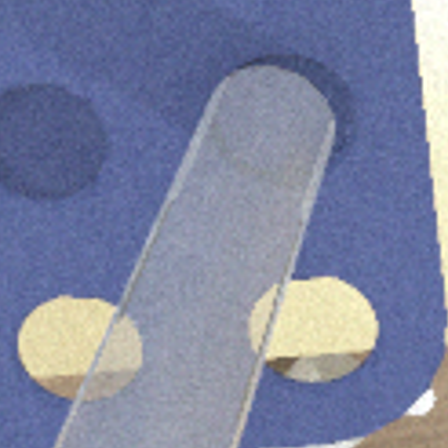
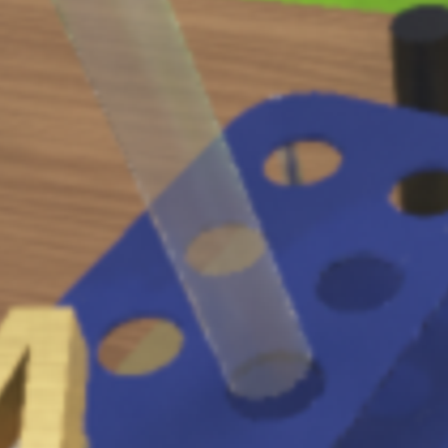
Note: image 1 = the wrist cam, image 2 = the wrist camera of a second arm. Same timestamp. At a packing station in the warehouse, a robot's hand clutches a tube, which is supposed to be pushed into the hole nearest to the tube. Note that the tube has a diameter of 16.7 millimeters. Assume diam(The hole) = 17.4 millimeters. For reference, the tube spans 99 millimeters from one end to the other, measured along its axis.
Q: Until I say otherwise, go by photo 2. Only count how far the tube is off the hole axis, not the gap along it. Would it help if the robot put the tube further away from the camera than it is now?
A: No

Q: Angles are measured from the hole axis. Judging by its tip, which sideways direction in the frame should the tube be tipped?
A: Left

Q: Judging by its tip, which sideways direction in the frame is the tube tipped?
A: Right

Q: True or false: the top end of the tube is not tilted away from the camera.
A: False

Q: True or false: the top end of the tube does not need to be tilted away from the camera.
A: True

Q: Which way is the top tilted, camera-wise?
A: Away from the camera.
